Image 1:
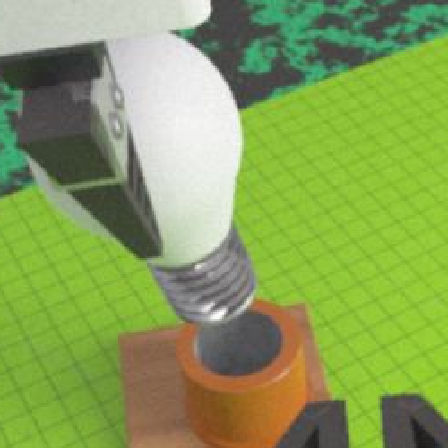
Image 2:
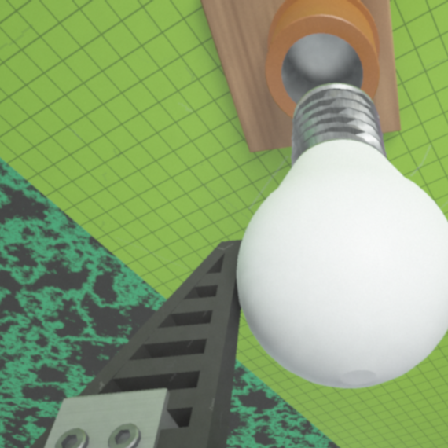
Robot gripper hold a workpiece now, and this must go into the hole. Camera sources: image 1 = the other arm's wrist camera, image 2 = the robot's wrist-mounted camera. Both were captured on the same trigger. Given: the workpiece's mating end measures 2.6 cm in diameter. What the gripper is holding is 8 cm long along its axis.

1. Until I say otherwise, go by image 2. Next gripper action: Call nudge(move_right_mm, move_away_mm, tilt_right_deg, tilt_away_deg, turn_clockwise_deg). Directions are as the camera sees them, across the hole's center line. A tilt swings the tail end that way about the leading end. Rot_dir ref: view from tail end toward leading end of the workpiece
nudge(-4.4, -2.9, -3, -11, 0)
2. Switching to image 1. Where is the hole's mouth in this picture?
[238, 342]
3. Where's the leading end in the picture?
[216, 293]
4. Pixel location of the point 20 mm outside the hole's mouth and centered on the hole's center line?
[230, 296]
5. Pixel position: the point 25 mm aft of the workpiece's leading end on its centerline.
[183, 230]
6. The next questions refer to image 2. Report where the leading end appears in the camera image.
[335, 118]
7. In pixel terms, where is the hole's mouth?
[322, 75]
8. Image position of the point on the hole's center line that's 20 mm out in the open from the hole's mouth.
[321, 100]
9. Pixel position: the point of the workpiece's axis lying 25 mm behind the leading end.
[340, 176]
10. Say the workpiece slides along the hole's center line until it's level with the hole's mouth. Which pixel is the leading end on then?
[335, 84]
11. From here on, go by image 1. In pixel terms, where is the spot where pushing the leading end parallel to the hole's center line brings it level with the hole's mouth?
[228, 353]
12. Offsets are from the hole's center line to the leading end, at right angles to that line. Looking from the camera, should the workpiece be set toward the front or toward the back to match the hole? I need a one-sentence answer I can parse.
It should be set toward the back.
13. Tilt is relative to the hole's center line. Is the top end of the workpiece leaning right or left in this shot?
Left.
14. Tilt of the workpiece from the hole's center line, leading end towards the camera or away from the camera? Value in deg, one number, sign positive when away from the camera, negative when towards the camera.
1
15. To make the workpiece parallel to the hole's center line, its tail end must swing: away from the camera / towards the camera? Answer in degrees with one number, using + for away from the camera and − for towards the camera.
1
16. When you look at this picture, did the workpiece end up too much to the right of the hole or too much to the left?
left
